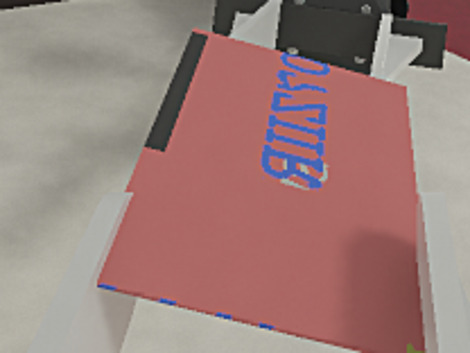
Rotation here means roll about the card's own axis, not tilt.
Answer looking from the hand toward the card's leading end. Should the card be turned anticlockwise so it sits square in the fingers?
yes
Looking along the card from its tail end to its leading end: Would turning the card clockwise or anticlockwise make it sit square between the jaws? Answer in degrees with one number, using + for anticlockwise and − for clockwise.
+17
